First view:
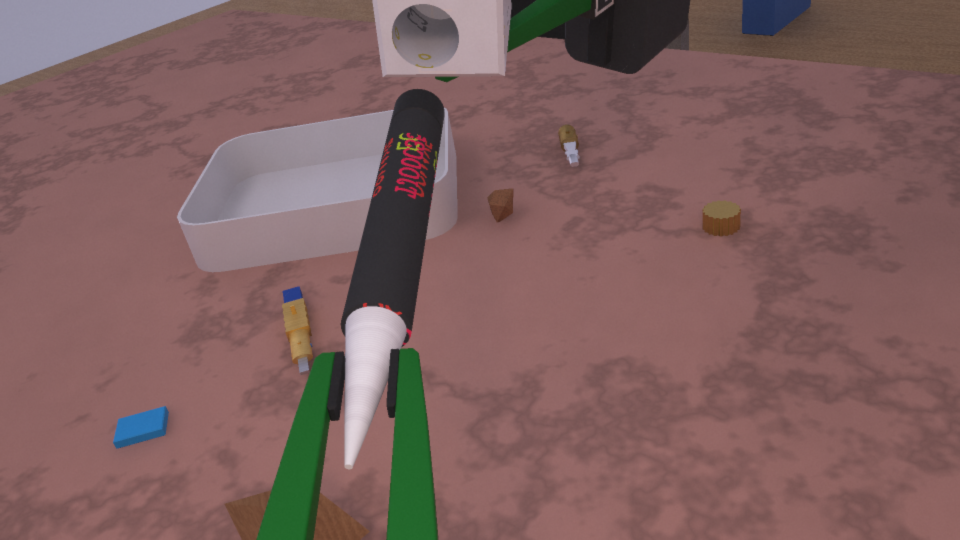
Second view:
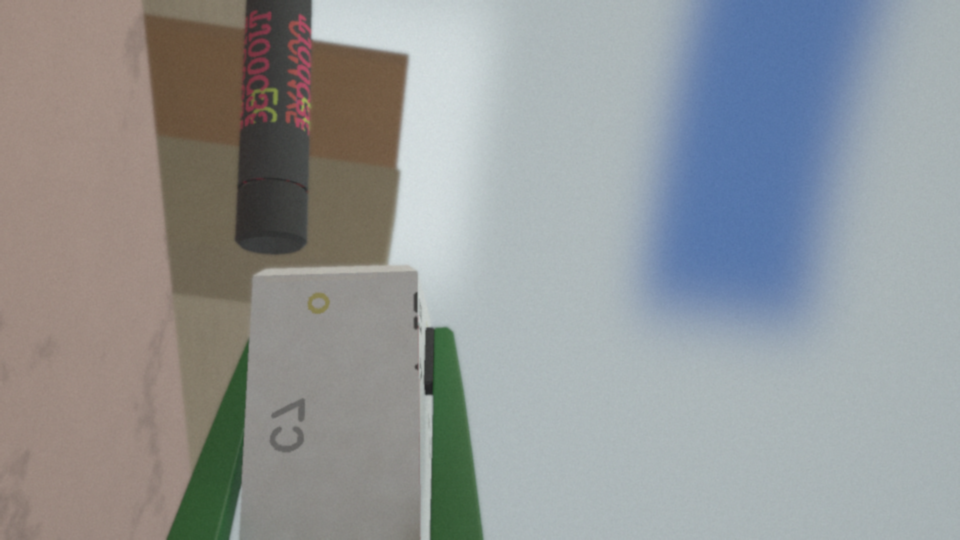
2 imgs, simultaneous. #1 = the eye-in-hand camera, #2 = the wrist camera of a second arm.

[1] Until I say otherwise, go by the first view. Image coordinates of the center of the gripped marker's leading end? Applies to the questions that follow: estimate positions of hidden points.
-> [419, 109]
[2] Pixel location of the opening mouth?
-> [425, 36]
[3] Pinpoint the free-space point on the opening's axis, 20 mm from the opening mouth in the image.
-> [416, 67]
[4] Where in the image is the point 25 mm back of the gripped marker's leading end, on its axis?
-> [410, 154]
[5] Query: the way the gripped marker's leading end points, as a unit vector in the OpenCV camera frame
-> [0.04, -0.66, 0.75]
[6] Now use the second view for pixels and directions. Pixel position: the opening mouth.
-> [350, 297]
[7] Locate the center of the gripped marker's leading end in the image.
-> [271, 246]
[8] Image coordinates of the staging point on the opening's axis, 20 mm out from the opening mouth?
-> [351, 209]
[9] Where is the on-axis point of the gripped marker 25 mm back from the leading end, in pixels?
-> [274, 141]
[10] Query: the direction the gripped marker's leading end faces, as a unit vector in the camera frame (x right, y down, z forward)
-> [0.04, 0.96, -0.27]
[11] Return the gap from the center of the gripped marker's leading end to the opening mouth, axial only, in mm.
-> 12.6
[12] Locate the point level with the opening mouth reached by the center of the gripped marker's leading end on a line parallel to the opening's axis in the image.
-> [268, 301]
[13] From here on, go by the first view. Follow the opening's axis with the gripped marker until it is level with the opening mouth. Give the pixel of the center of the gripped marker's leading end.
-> [424, 90]
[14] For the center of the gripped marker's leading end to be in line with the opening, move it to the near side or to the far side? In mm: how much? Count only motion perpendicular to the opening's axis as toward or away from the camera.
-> 17.5 mm to the near side
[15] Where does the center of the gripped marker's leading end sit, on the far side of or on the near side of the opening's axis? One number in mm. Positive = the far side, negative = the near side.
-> 17.5
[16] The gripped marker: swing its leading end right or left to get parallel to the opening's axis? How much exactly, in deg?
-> 1° right
